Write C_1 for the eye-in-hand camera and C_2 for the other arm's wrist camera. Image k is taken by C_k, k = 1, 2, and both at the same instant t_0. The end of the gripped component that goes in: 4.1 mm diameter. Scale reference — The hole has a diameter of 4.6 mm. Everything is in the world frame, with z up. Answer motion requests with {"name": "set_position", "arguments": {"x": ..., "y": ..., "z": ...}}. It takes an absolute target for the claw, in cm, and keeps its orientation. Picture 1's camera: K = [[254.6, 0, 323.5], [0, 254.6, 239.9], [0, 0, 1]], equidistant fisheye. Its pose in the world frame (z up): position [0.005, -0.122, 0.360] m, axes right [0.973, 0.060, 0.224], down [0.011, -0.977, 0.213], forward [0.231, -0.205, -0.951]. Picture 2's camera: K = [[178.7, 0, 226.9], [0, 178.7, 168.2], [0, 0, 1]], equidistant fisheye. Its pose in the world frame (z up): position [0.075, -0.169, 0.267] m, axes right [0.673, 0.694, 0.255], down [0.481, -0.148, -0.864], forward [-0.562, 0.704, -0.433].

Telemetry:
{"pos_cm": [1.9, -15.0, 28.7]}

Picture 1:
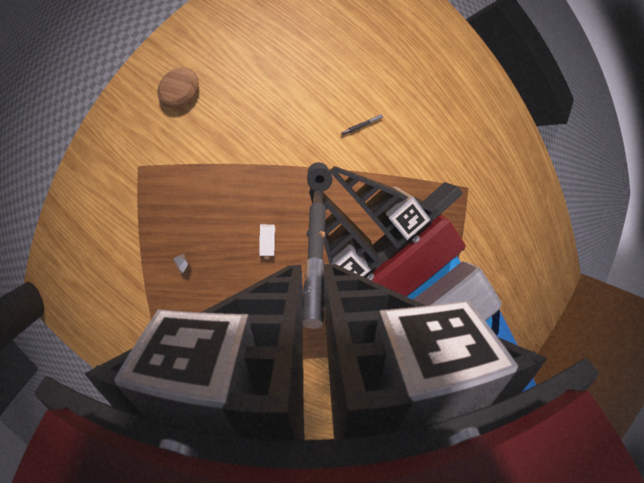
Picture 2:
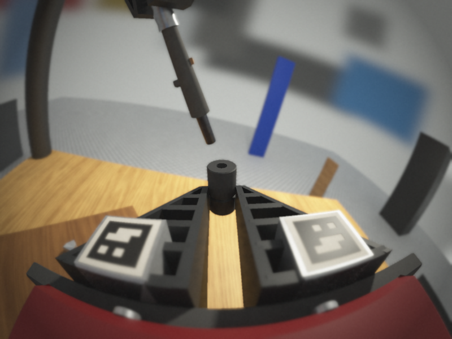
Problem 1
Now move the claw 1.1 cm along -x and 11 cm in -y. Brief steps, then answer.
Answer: Now at [1.9, -15.0, 28.7]
Move by [-1.1, -11.0, 0.0]
x: 1.9 - 1.1 = 0.8
y: -15.0 - 11.0 = -26.0
z: 28.7 + 0.0 = 28.7
Answer: {"name": "set_position", "arguments": {"x": 0.8, "y": -26.0, "z": 28.7}}
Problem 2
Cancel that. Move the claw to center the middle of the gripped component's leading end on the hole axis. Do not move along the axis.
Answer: {"name": "set_position", "arguments": {"x": 2.0, "y": -14.5, "z": 28.8}}
